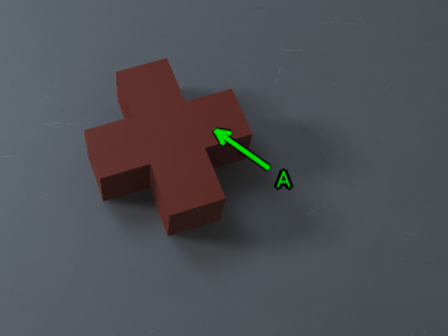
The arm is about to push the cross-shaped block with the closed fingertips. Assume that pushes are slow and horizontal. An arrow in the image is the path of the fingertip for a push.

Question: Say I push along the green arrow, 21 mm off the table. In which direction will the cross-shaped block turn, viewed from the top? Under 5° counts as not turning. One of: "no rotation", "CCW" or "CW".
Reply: CCW
